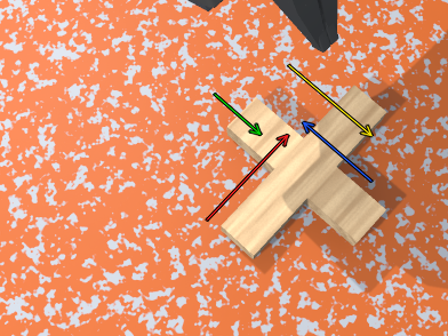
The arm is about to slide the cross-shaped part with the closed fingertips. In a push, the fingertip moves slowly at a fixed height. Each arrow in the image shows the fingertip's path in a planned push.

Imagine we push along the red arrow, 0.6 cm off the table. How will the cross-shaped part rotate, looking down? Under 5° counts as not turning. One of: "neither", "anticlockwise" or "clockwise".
clockwise
